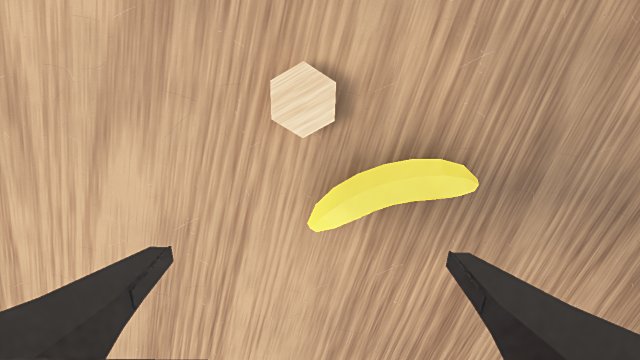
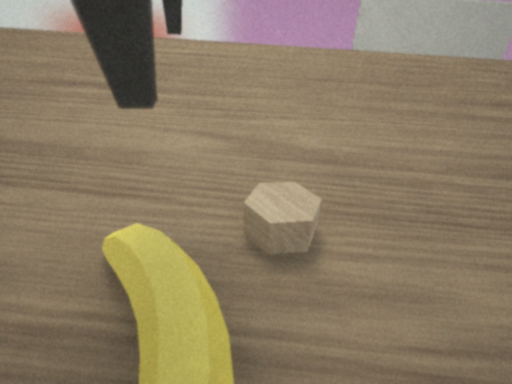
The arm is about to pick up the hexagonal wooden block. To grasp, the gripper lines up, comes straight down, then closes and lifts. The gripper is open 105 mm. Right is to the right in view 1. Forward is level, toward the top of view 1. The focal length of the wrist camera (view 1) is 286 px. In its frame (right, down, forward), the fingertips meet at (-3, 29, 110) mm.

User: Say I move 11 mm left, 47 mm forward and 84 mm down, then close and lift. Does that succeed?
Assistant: Yes

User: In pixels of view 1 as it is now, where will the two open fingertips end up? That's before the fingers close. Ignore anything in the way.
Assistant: (207, 106) and (380, 112)

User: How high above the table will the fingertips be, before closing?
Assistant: 7 mm
